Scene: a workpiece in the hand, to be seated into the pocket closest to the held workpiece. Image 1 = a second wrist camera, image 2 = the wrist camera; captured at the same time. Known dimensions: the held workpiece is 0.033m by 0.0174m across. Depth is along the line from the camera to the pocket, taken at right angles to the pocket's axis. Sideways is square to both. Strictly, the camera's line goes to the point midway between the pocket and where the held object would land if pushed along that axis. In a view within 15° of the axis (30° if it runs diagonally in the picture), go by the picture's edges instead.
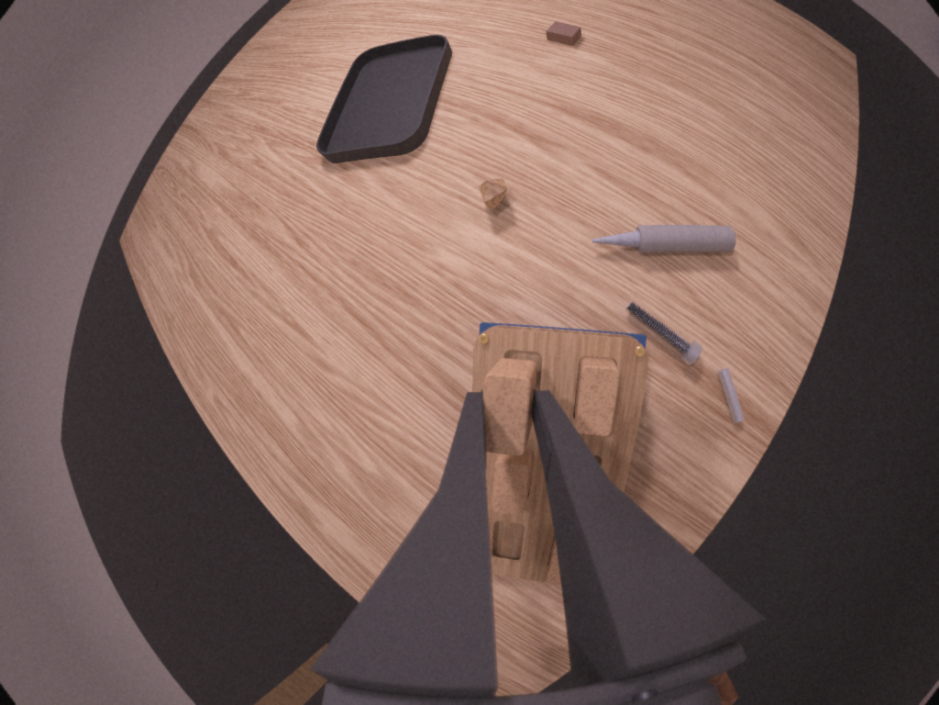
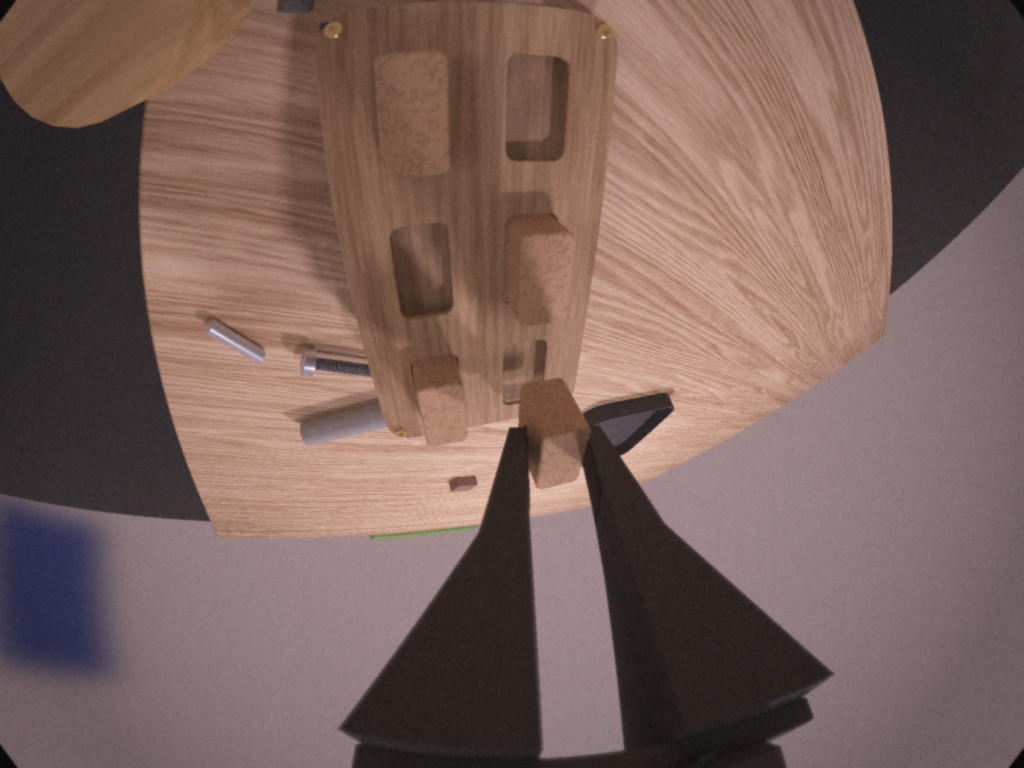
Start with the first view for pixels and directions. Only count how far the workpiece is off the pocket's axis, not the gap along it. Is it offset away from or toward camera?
Toward
